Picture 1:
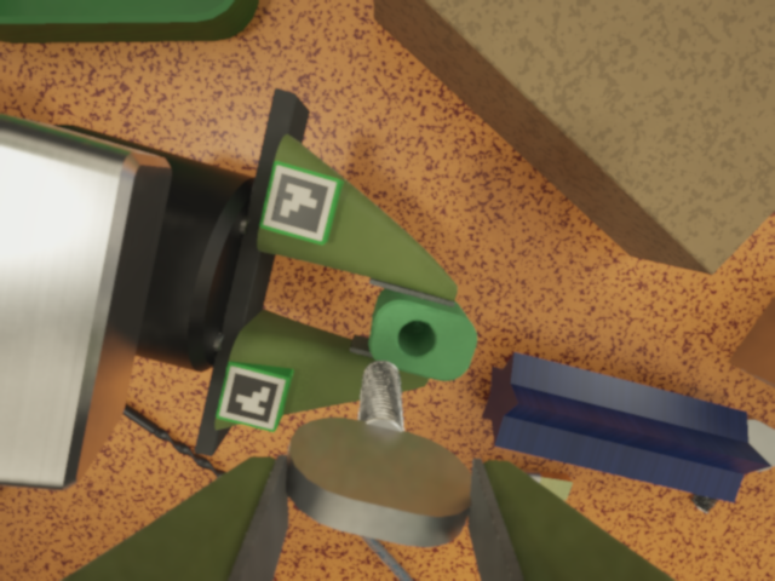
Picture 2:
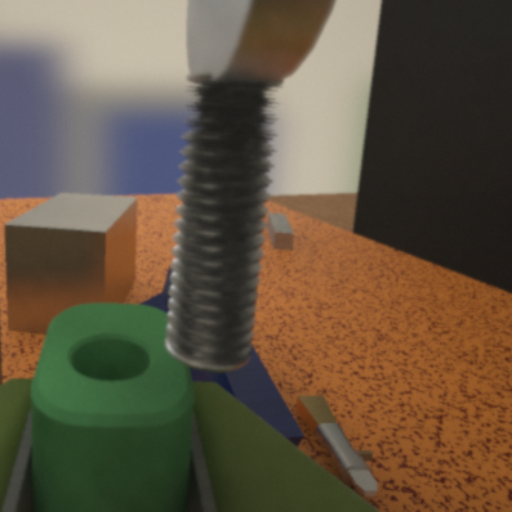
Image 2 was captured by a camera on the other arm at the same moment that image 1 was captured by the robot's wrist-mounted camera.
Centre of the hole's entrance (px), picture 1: x=416, y=339
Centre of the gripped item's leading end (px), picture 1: x=381, y=377
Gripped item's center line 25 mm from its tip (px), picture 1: x=380, y=425
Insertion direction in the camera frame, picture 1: [0.00, -0.20, 0.98]
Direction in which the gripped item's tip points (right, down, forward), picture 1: [0.00, -0.22, 0.97]
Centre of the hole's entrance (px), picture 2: x=110, y=355
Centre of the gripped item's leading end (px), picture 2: x=207, y=349
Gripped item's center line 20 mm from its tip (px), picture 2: x=224, y=180
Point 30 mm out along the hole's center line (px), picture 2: x=115, y=125
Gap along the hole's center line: 5.0 mm
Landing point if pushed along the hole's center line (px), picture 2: x=204, y=388
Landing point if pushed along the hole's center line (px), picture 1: x=381, y=370
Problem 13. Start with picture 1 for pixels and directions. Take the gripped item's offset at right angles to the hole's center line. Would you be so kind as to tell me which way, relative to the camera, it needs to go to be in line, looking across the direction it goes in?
Toward the camera
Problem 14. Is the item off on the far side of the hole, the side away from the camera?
Yes
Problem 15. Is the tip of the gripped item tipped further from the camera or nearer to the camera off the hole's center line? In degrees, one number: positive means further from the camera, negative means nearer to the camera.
-2
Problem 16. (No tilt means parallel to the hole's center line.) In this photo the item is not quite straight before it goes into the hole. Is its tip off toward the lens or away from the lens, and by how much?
Toward the lens, 2°
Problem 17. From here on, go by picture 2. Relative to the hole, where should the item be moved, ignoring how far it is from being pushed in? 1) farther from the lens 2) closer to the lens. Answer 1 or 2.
1
